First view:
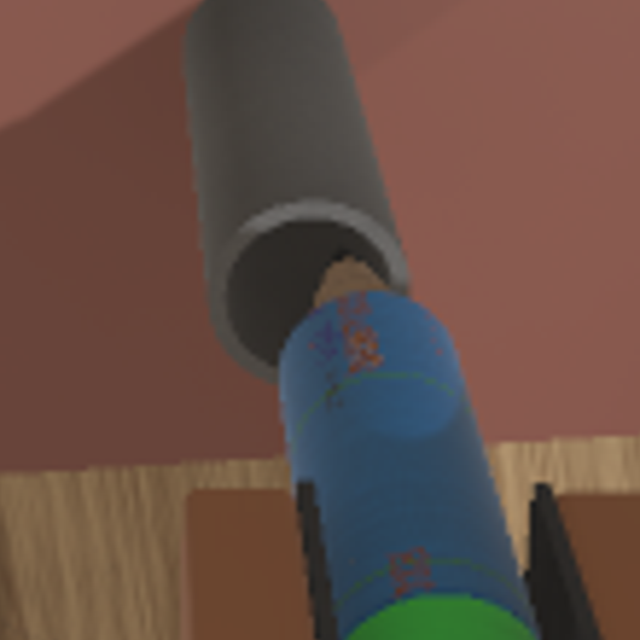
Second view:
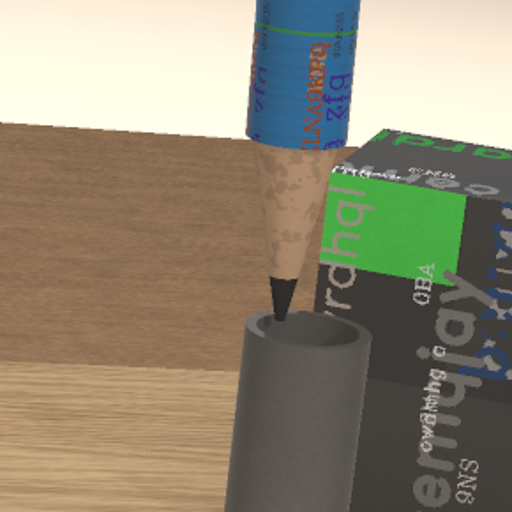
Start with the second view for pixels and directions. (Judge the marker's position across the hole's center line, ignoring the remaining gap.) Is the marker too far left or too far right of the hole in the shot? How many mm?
Left, 4.6 mm
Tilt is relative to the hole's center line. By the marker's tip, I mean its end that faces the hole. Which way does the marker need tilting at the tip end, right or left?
Left
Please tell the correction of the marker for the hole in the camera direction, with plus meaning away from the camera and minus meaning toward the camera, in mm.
-2.6 mm
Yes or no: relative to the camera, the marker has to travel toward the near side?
Yes
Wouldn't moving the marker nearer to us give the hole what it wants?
Yes
